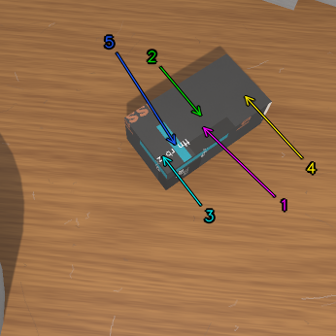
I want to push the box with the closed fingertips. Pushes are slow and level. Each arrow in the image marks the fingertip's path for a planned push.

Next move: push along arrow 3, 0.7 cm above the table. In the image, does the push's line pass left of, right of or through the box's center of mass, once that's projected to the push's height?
Left of it

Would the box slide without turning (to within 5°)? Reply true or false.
false
